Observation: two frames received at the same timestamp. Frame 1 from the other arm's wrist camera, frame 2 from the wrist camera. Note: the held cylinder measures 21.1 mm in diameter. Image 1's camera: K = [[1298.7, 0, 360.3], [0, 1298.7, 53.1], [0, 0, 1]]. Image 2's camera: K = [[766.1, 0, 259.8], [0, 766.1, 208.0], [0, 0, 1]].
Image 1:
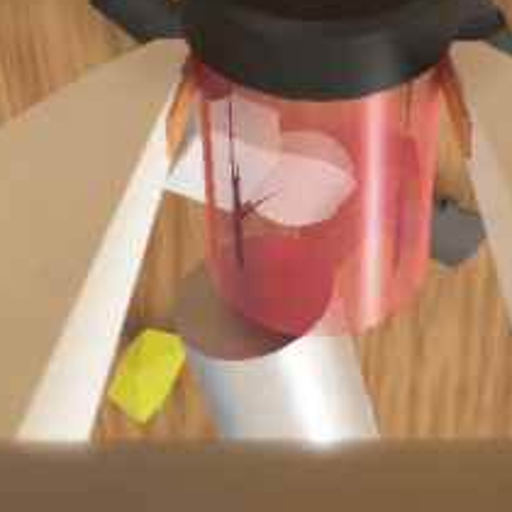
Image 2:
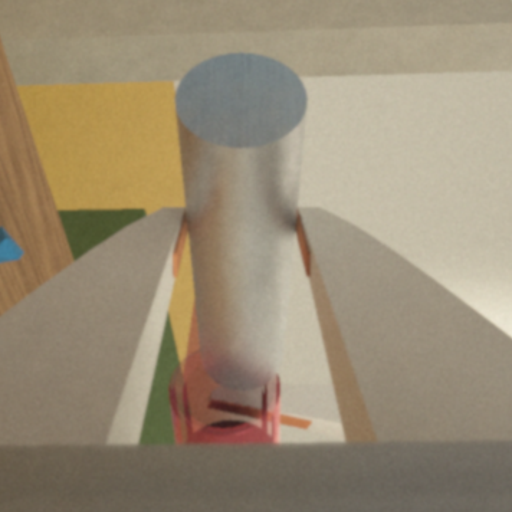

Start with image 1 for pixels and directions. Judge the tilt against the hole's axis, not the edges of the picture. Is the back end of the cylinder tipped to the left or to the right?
right
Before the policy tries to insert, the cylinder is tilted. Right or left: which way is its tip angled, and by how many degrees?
Left, 12 degrees
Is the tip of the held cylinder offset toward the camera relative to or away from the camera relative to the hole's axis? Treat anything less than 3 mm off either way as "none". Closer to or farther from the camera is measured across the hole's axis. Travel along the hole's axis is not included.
Toward
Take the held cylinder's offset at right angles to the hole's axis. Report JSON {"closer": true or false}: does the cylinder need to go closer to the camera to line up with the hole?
{"closer": false}
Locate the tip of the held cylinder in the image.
(252, 295)
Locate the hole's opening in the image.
(318, 254)
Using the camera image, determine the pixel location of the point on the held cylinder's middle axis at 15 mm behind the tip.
(278, 371)
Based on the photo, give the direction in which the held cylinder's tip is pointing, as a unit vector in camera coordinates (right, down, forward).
[-0.18, -0.79, -0.59]
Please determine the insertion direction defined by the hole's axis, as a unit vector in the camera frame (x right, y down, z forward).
[0.02, -0.79, -0.61]
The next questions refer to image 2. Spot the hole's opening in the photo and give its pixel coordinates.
(224, 386)
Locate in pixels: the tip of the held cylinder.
(242, 351)
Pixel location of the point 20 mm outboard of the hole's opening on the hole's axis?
(221, 335)
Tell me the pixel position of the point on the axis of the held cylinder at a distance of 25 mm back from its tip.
(241, 303)
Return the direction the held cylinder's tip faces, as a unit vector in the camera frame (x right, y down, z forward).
[-0.02, 0.59, 0.80]
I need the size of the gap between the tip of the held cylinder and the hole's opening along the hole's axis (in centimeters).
0.28 cm
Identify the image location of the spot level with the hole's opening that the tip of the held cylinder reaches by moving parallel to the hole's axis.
(242, 358)
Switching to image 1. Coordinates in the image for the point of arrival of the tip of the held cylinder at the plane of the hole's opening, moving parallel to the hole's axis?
(252, 279)
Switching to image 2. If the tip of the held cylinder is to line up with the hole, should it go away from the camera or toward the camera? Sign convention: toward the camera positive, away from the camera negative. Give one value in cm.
0.81
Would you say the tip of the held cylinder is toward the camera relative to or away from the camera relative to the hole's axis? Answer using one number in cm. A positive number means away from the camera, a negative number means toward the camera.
0.81
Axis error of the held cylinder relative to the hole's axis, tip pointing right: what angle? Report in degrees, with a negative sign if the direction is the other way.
-1
